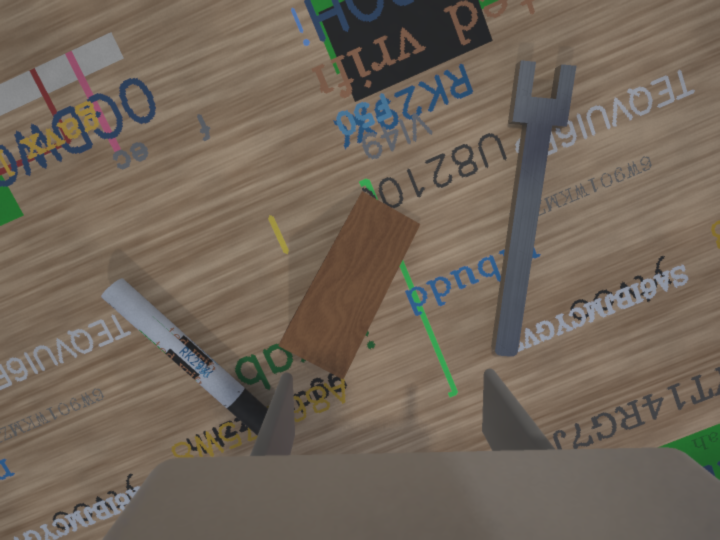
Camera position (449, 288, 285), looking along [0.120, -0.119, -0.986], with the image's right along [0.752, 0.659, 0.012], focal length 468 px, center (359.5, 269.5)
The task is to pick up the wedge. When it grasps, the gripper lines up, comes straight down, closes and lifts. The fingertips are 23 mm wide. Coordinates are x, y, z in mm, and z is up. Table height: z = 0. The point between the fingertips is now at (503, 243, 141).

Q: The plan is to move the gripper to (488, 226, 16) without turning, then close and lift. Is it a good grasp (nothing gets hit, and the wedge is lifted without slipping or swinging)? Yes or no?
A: Yes

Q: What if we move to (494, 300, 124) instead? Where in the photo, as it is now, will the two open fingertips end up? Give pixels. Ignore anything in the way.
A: (386, 252) and (564, 249)

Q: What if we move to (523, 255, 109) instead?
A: (362, 379) and (516, 376)

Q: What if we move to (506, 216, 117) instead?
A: (263, 433) and (424, 430)

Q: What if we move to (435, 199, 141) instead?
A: (45, 373) and (237, 369)

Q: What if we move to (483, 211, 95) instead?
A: (223, 384) and (368, 381)

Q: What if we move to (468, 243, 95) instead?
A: (245, 305) and (393, 302)

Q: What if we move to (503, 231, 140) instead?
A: (270, 430) and (455, 426)

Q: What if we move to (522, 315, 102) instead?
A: (459, 262) and (615, 259)
